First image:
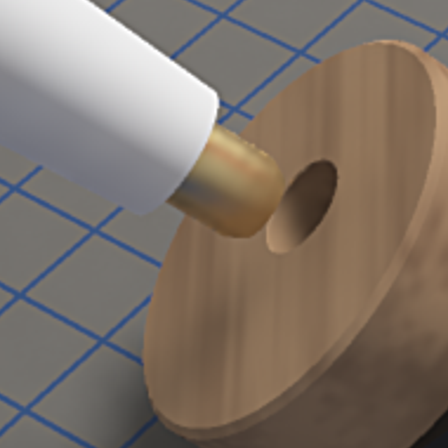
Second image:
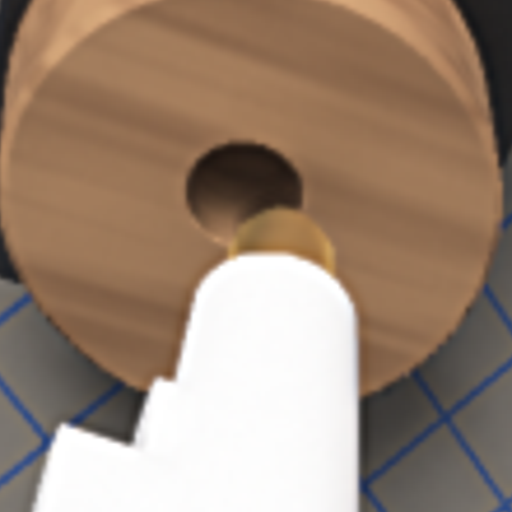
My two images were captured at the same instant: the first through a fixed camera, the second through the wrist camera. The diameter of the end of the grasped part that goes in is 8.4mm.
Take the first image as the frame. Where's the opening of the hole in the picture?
[301, 206]
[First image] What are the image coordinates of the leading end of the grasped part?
[262, 206]
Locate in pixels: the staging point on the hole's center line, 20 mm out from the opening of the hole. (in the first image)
[128, 95]
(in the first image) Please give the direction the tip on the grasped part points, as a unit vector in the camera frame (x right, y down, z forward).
[0.73, 0.47, 0.49]
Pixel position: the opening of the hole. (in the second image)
[244, 196]
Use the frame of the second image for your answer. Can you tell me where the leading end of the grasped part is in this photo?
[284, 242]
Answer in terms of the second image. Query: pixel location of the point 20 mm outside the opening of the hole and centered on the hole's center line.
[248, 356]
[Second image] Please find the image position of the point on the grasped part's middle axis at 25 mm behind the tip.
[259, 464]
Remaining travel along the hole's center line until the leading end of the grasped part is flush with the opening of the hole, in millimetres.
5 mm
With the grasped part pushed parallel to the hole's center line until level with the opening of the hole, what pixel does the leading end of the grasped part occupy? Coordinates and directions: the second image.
[282, 208]
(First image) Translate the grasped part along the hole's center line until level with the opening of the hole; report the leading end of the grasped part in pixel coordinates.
[301, 230]
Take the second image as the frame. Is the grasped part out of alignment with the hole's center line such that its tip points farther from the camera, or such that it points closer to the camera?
Closer
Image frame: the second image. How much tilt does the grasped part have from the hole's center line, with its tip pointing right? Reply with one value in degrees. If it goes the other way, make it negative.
6
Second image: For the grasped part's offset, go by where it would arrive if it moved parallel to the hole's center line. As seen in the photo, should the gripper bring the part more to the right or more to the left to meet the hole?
It should bring it more to the left.
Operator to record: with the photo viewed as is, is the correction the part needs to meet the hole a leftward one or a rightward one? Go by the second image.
Leftward
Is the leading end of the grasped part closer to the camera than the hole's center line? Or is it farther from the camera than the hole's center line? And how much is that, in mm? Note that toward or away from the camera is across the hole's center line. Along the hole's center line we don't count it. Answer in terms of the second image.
Farther, 1 mm
